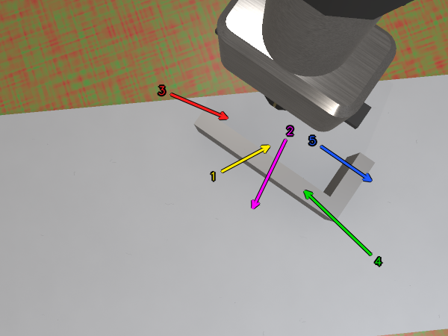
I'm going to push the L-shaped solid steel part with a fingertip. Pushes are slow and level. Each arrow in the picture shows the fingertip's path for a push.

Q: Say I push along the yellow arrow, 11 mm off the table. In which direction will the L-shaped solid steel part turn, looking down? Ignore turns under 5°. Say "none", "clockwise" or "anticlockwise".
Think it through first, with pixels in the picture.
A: The push goes from (222, 171) to (268, 146).
In the picture, it goes mostly right.
The center of mass is at (286, 170).
The push's line passes above the center of mass.
Pushing right, above the center of mass, turns it clockwise.
Answer: clockwise
